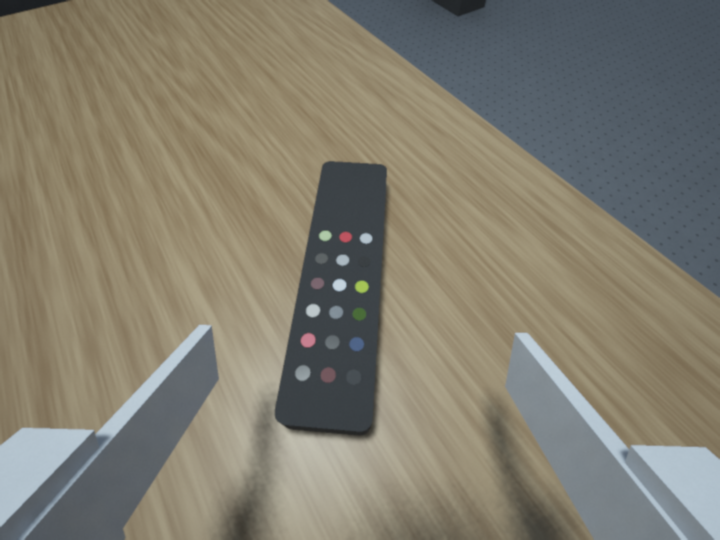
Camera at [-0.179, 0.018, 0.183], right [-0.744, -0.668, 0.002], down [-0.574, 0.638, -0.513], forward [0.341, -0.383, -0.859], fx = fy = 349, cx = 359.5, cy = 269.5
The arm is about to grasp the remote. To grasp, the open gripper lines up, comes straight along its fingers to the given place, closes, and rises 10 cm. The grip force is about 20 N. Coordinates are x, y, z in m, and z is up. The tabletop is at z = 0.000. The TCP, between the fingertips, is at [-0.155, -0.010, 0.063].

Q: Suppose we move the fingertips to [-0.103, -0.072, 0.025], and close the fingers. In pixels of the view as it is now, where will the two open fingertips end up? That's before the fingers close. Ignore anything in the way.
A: [276, 233] and [457, 237]

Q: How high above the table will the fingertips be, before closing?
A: 0.025 m

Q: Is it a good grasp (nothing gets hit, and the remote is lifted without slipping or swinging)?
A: No

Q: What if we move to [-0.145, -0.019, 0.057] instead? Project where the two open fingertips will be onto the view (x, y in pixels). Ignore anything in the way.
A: [225, 323] and [490, 330]

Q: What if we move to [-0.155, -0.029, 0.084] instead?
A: [241, 288] and [562, 296]

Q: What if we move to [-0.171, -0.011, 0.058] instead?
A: [252, 385] and [545, 393]

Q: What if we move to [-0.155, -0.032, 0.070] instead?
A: [260, 300] and [547, 307]
